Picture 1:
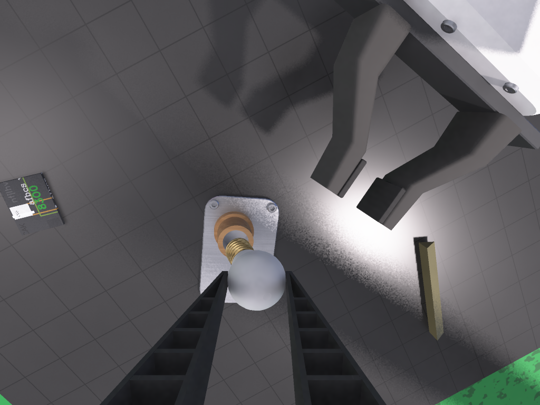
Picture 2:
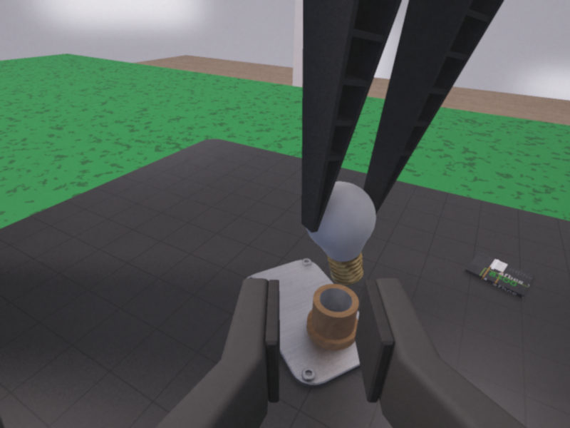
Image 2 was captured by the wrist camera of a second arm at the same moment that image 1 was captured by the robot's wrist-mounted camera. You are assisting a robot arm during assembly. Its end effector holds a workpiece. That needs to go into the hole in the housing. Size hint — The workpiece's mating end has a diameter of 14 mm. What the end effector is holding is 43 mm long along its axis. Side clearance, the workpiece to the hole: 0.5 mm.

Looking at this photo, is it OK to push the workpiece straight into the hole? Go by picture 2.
No. Swing the workpiece's tail end 11.4° to the right and 6.4° further from the camera, pivoting on its leading end. Move the workpiece 3.2 mm to the left and 2.7 mm further from the camera. Then guide it straight in.
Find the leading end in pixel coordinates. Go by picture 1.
(237, 249)
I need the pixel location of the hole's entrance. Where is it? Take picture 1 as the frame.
(235, 242)
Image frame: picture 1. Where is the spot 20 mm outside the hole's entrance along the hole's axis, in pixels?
(238, 257)
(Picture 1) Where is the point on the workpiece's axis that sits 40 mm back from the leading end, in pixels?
(264, 292)
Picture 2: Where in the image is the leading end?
(347, 273)
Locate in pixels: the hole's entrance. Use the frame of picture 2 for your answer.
(335, 299)
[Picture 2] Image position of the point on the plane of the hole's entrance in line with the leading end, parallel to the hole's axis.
(342, 305)
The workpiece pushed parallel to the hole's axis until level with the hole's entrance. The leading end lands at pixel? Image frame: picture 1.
(235, 235)
